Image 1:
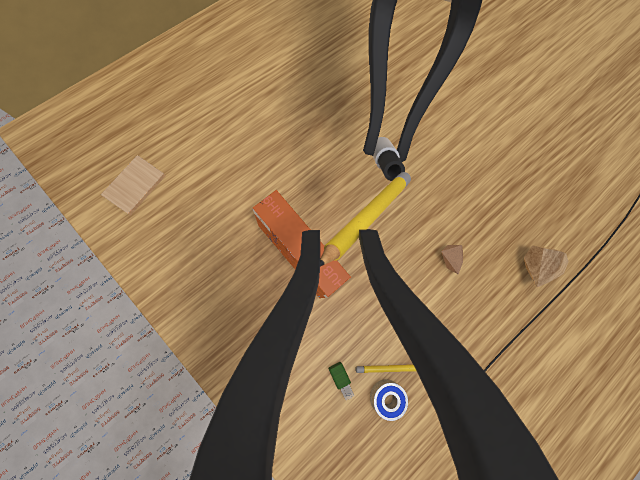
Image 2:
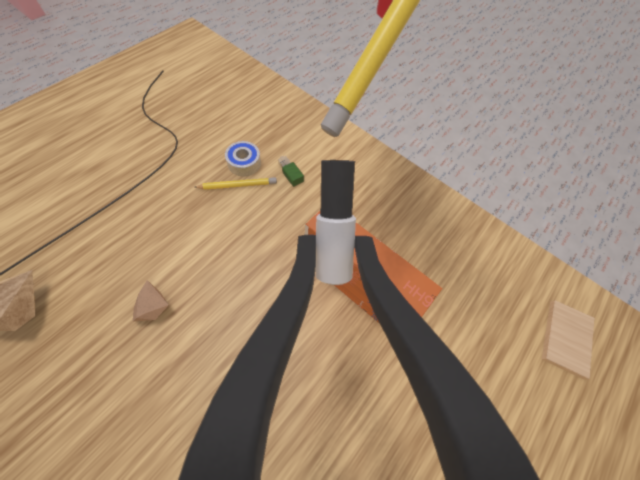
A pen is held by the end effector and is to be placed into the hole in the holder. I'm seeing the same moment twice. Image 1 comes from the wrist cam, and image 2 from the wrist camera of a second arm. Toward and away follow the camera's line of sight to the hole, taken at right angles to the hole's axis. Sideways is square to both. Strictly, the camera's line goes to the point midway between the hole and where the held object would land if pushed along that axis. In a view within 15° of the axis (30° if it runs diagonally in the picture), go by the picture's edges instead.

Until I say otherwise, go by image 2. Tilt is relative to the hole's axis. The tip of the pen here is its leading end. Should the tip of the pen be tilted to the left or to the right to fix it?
The tip should be tilted to the right.
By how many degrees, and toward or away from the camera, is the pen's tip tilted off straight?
10 degrees, toward the camera.
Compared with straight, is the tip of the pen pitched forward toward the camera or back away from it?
The tip is pitched forward toward the camera.
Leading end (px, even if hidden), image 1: (404, 178)
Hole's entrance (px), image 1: (394, 171)
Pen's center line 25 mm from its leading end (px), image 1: (389, 193)
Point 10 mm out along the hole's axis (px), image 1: (398, 177)
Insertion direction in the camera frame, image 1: [0.00, -0.57, 0.82]
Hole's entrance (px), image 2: (338, 160)
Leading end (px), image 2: (328, 132)
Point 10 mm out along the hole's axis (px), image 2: (339, 132)
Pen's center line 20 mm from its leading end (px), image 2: (358, 82)
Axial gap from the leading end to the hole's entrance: 9.8 mm
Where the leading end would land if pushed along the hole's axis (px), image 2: (327, 160)
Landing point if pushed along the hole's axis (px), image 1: (401, 171)
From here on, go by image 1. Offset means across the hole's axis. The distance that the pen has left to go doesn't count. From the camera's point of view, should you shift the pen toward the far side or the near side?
The near side
